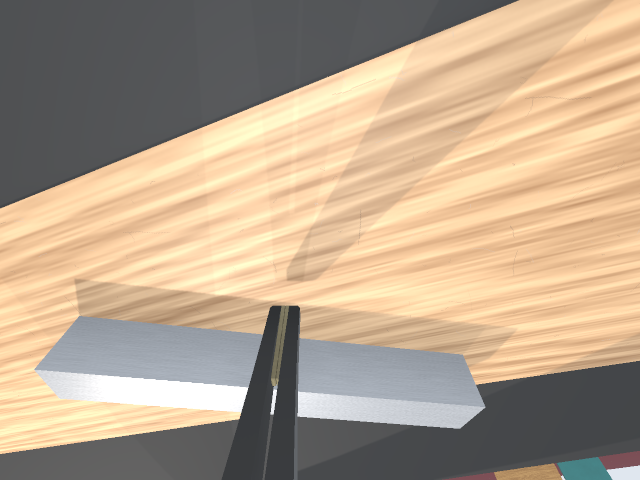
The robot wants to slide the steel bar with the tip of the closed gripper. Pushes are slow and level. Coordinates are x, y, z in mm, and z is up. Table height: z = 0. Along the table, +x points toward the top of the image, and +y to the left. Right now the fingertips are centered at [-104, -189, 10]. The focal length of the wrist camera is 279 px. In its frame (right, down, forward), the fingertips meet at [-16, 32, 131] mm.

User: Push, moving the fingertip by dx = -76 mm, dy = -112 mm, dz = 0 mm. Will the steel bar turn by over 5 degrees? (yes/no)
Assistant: yes

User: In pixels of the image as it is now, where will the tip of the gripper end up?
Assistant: [471, 387]

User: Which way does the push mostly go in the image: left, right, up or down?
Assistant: right

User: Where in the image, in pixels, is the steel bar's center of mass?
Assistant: [277, 374]

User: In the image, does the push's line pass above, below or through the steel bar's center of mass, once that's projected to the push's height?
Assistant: Above it
